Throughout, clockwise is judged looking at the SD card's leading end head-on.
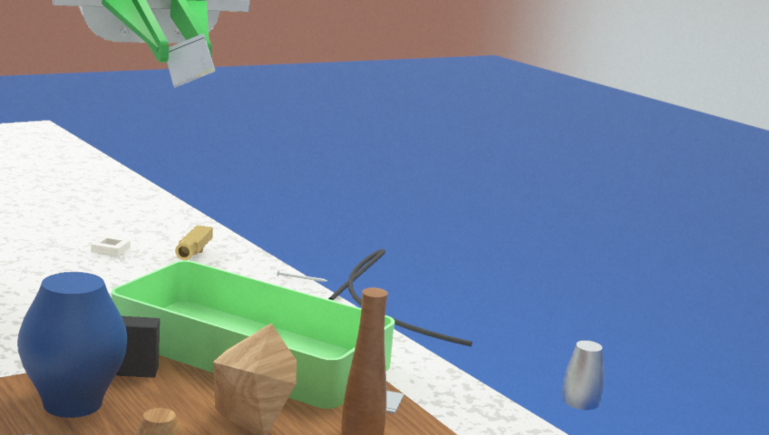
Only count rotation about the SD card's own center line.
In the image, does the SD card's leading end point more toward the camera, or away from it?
toward
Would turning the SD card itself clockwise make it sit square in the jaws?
yes
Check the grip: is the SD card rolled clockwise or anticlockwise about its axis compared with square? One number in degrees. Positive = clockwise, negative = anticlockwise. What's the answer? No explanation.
-29
